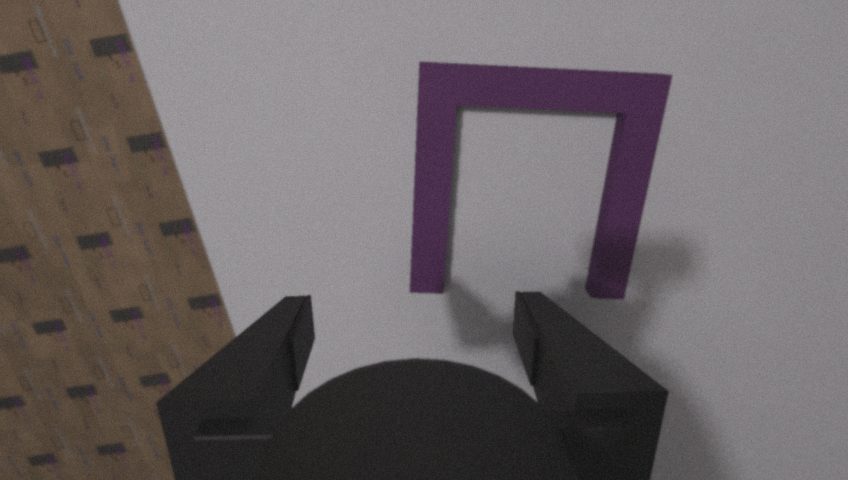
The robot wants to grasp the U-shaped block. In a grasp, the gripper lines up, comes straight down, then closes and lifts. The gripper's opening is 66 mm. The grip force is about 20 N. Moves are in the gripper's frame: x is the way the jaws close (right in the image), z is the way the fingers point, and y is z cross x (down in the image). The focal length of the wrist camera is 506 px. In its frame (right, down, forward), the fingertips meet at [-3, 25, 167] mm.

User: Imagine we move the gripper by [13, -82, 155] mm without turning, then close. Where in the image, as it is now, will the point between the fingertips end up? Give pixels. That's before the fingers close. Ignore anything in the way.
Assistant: [432, 44]

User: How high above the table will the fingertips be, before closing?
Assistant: 5 mm

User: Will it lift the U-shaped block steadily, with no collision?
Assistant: No

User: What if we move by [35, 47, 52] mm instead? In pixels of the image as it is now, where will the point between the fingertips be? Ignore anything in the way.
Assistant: [489, 345]

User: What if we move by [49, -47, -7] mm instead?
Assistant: [584, 177]
